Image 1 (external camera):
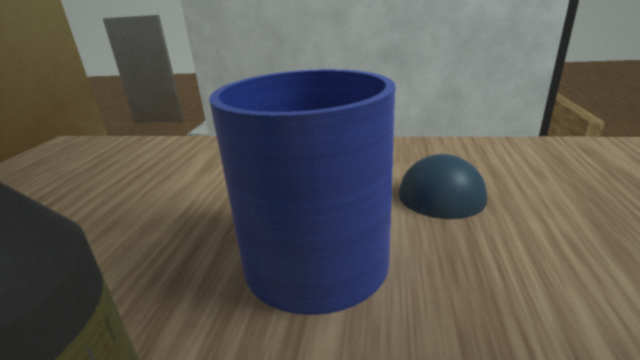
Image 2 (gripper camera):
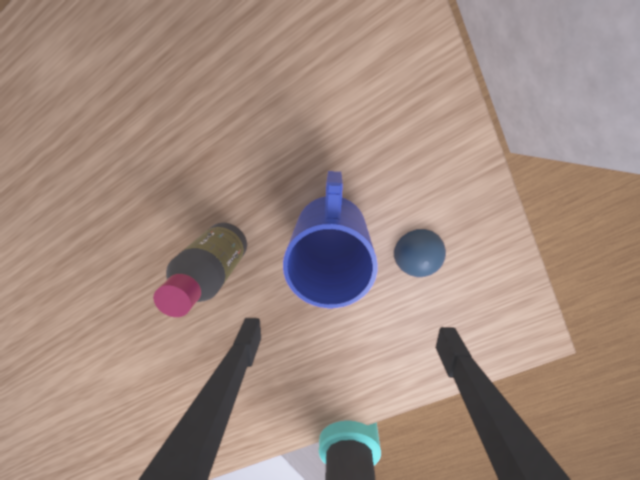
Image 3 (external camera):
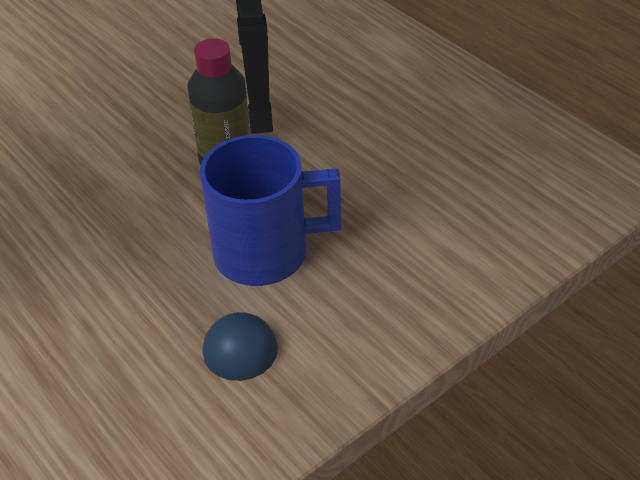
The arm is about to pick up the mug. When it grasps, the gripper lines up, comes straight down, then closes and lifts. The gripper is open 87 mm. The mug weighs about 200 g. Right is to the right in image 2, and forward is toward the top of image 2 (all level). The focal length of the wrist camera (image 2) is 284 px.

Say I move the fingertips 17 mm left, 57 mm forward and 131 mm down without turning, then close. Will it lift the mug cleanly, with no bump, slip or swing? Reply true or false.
true

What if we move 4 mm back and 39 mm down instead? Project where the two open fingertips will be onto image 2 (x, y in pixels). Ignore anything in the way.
(276, 292) and (415, 298)

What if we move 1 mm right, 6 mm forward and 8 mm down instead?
(265, 308) and (435, 316)
